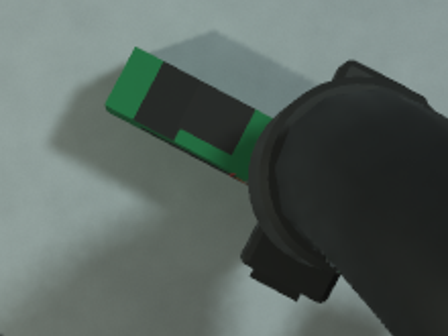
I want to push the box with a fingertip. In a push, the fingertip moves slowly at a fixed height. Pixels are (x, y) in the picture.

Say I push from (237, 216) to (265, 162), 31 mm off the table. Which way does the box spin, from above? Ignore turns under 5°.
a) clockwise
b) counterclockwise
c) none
b
